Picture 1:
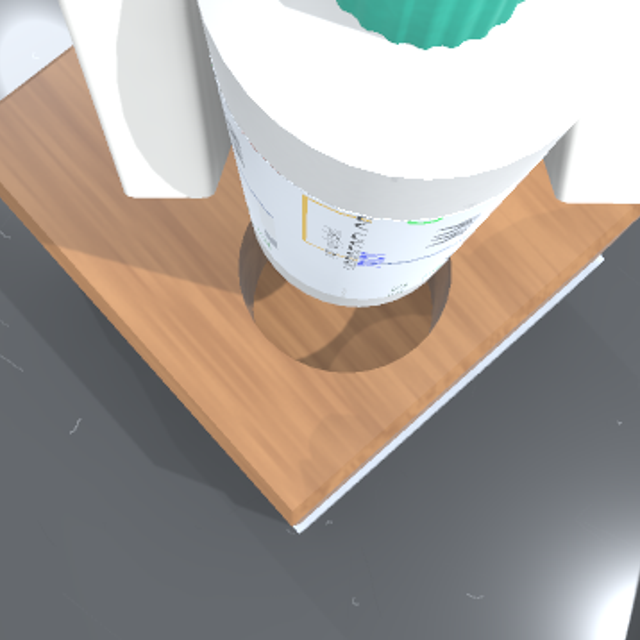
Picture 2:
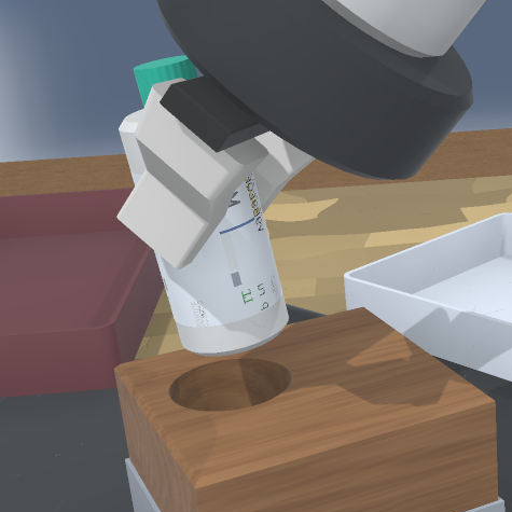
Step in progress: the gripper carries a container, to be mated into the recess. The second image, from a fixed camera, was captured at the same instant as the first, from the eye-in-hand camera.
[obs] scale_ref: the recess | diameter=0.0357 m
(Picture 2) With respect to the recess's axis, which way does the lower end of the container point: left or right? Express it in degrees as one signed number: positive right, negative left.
7.4
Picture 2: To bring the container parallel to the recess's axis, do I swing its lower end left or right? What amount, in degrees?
Left, 7.4 degrees
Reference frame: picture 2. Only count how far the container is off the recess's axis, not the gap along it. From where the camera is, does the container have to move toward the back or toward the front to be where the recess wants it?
back
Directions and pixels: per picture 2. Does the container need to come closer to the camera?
No.
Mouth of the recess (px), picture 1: [345, 267]
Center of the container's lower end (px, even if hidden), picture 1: [355, 204]
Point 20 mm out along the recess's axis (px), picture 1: [348, 223]
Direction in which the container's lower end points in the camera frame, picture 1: [-0.10, -0.02, 1.00]
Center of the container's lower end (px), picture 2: [237, 335]
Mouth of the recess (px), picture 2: [230, 383]
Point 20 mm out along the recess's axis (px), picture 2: [222, 320]
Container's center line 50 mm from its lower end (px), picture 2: [191, 166]
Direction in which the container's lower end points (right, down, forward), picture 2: [0.18, 0.91, 0.39]
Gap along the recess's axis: 16.1 mm
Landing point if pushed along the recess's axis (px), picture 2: [243, 386]
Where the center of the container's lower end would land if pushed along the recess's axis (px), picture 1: [352, 241]
